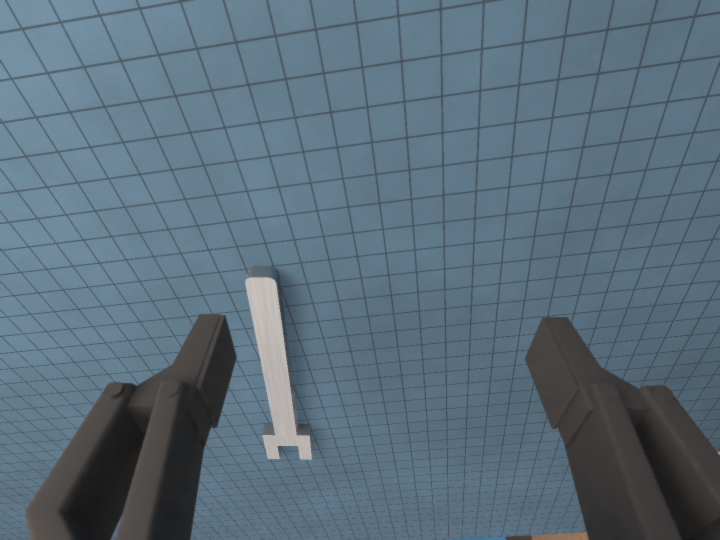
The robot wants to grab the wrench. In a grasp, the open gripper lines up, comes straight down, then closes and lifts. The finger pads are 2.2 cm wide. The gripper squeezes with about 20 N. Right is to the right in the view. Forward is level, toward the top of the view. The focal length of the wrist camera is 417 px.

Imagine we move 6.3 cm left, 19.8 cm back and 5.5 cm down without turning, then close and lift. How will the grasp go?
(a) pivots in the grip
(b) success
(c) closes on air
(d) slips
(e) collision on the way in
b

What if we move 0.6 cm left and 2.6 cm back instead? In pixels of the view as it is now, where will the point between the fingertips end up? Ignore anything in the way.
[363, 382]

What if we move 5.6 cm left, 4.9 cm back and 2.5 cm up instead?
[233, 475]
